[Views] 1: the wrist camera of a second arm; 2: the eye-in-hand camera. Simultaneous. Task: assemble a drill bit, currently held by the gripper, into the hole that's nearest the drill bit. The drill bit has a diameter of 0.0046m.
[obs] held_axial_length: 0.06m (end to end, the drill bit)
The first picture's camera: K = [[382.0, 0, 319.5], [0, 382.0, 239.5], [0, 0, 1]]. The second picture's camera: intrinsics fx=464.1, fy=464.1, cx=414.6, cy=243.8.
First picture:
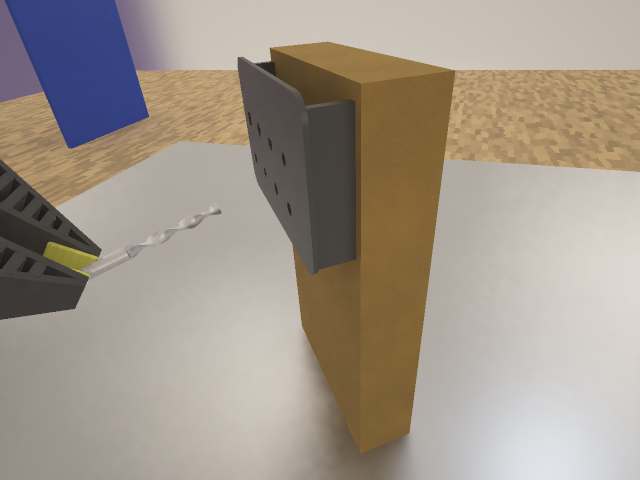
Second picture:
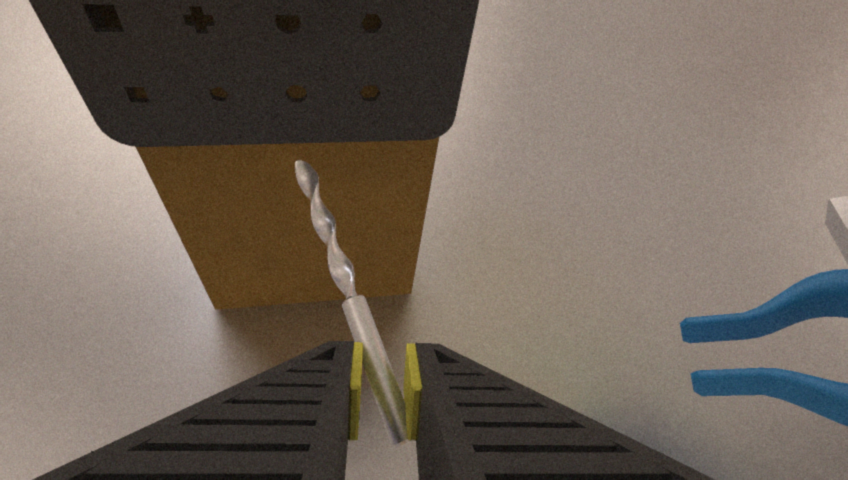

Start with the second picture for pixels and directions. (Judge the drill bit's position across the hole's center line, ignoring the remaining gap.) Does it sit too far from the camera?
Yes.
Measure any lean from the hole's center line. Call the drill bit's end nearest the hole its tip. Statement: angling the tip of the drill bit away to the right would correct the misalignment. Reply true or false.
true
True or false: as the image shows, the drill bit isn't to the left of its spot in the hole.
True
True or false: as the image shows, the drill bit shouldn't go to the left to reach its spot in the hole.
False
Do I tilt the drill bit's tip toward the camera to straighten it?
No.
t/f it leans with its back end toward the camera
false
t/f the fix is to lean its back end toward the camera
true
